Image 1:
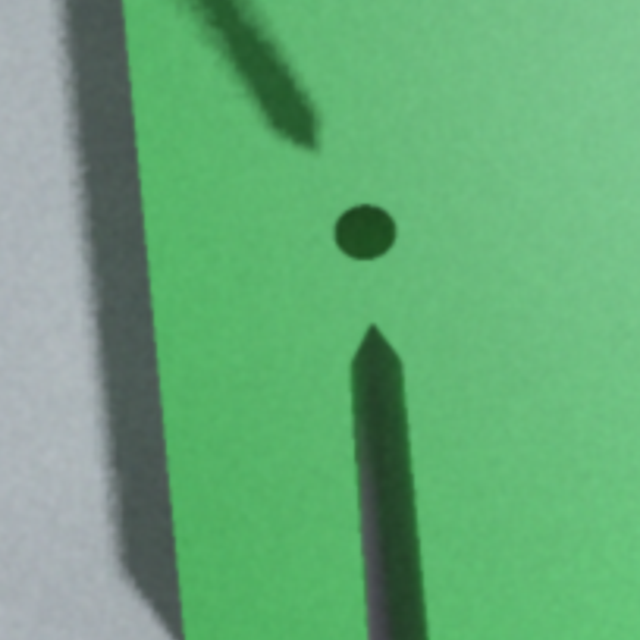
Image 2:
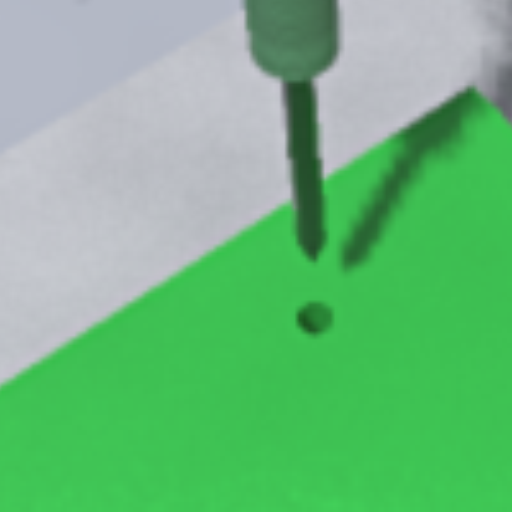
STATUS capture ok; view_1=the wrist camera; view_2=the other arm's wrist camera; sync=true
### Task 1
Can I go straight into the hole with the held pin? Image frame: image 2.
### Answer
Yes. It's lined up and straight, so slide it straight in.
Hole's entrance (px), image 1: (365, 232)
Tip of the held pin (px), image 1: (372, 327)
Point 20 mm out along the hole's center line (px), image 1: (383, 436)
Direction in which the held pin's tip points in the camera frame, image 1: [-0.02, -0.37, 0.93]
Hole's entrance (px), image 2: (315, 318)
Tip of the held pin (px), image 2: (313, 261)
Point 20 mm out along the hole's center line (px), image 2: (306, 207)
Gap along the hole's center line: 10.4 mm
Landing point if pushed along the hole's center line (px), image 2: (317, 316)
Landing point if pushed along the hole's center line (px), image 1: (364, 227)
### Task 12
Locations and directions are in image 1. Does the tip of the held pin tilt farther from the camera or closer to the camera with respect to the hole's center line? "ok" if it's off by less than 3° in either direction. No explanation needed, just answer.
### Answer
ok
